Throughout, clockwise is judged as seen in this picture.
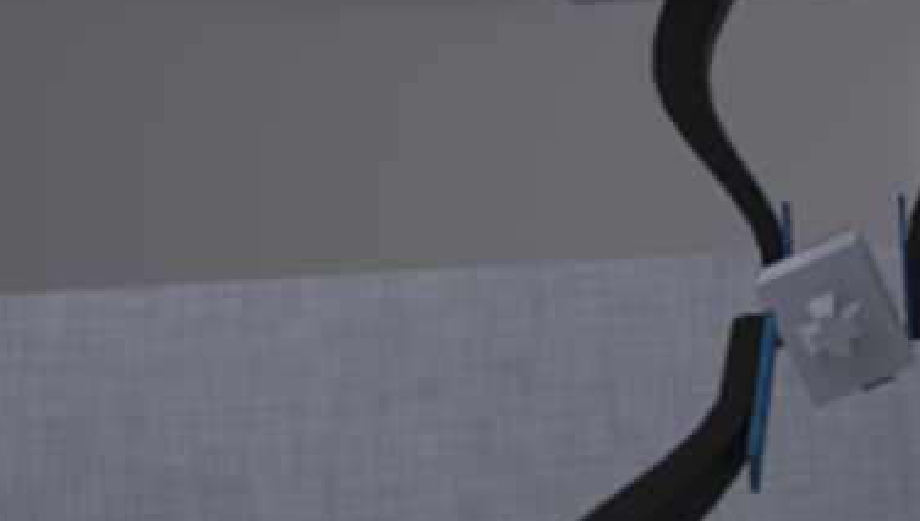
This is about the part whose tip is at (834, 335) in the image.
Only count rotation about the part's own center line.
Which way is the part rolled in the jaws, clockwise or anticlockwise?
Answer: Anticlockwise
